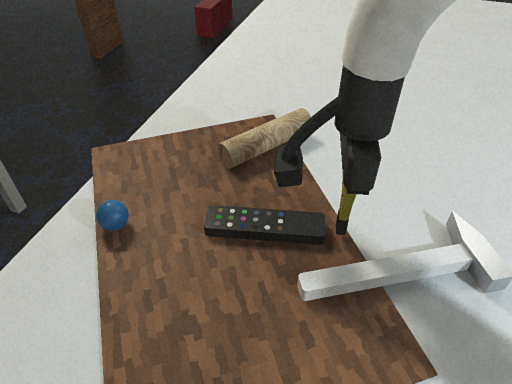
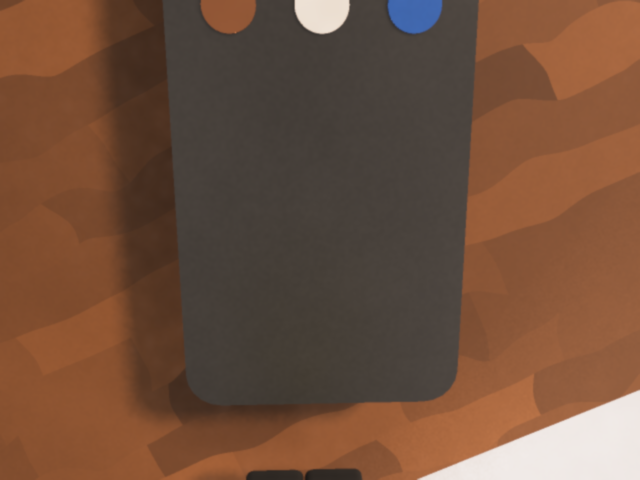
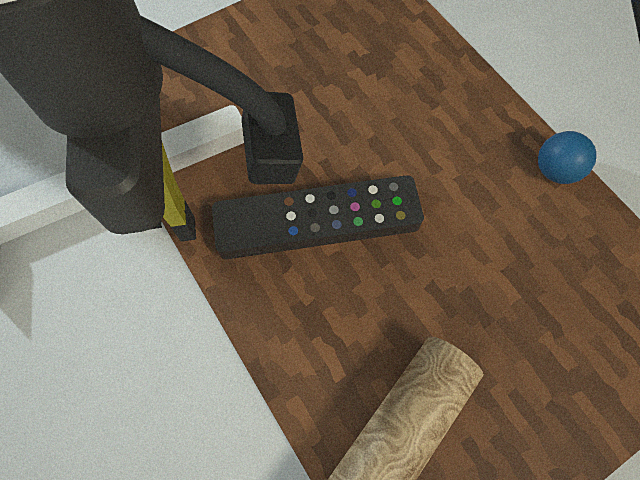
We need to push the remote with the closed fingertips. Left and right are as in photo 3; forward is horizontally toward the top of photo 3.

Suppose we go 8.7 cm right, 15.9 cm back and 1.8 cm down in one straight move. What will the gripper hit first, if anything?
The table
